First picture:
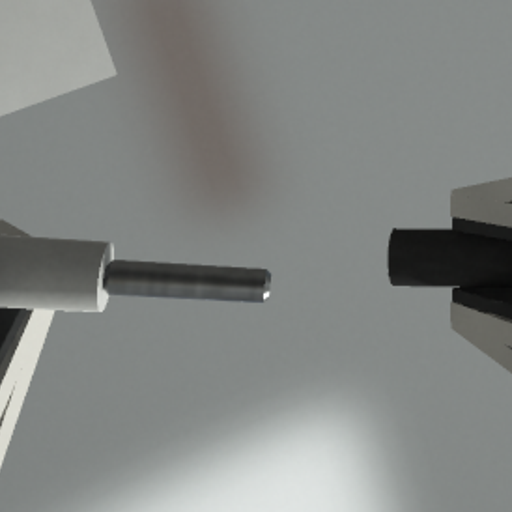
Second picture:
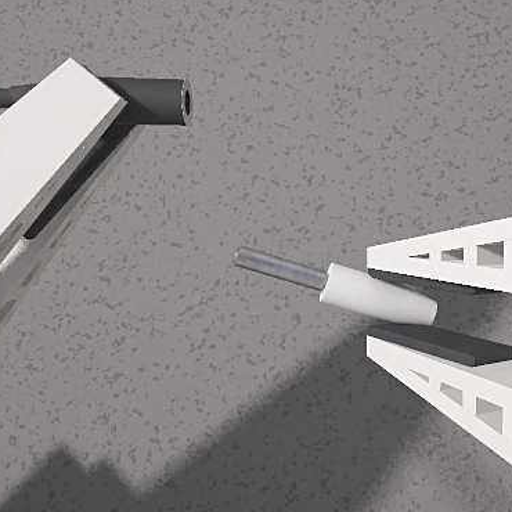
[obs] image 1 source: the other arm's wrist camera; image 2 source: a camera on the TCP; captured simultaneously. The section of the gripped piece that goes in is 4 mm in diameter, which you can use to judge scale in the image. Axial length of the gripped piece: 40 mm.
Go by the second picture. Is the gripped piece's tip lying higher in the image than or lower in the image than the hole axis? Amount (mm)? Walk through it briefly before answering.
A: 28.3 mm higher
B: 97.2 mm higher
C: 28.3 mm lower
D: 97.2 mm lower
Tip at (234, 254), hole at (187, 102)
Gap along the axis ≈ 8.6 mm
Pushed straight in, it lands at (187, 254)
Its miss has a component of 152.2 px toward the bottom of the picture
Scale that way ≈ 5.38 px/mm
Offset = 152.2 / 5.38 = 28.3 mm
Answer: C
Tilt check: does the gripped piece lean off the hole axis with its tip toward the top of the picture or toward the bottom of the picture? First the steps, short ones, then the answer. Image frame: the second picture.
Tip at (234, 254)
30 mm back along its center line: (383, 299)
If it were straight, that would be at (393, 253)
The difference has a component of 47.5 px toward the bottom of the picture
At about 5.05 px/mm, that's 47.5 / 5.05 = 9.4 mm
Its tail end leans asin(9.4 / 30) = 18° that way, so its tip points toward the top of the picture
Answer: up
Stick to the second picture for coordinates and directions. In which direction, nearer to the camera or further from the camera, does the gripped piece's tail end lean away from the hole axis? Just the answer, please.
further
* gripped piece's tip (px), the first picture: (270, 286)
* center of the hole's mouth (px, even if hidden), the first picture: (394, 257)
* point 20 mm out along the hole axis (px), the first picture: (263, 255)
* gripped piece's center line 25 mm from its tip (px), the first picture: (38, 273)
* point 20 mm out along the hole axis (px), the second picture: (297, 105)
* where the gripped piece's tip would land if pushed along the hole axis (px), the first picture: (341, 287)
